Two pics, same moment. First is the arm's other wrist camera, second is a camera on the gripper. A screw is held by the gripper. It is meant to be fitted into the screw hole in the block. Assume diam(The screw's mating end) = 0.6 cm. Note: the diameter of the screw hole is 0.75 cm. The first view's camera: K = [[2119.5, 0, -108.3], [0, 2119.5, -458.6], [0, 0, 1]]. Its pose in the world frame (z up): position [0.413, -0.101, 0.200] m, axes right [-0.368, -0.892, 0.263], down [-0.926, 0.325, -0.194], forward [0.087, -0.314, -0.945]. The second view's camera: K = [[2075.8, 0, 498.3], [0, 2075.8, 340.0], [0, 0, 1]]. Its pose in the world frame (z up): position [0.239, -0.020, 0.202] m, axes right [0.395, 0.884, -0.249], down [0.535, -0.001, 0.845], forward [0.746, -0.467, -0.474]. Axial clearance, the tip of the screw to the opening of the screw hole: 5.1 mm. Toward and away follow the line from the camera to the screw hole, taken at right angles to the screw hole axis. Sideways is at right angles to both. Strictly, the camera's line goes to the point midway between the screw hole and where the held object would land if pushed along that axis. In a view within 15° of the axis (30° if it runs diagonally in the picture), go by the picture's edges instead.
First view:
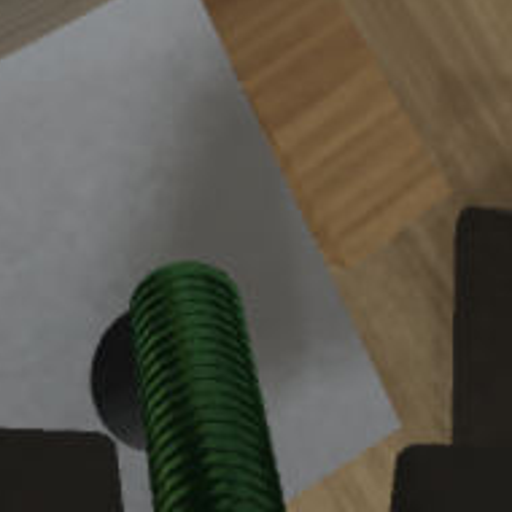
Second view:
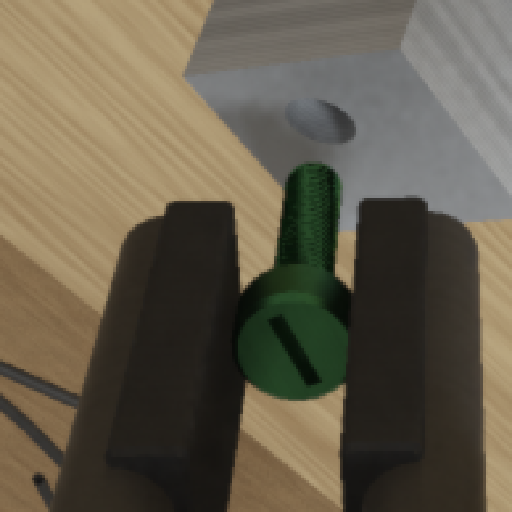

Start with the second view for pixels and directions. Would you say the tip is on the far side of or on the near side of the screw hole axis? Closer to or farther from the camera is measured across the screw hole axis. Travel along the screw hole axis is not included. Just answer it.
Far side
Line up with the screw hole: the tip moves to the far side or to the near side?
Near side
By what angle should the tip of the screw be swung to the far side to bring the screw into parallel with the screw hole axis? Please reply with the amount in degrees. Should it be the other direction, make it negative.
-32
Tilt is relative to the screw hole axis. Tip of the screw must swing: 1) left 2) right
2
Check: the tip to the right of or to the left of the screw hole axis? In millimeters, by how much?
2 mm right
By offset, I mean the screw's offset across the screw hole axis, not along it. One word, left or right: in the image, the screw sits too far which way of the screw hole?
right
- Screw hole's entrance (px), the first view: [156, 377]
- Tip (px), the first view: [185, 307]
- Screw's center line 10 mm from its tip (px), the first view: [208, 444]
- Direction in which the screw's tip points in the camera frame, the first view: [0.02, -0.30, 0.95]
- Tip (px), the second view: [314, 186]
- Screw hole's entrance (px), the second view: [320, 121]
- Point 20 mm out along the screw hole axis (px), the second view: [260, 286]
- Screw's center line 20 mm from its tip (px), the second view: [302, 284]
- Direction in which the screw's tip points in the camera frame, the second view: [-0.02, -0.52, 0.85]
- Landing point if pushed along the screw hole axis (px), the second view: [328, 146]
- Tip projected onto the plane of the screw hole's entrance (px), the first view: [147, 293]
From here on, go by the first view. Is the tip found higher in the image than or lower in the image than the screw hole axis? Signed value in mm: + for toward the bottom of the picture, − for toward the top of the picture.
-4
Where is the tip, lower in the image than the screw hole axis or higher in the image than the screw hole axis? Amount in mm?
4 mm higher
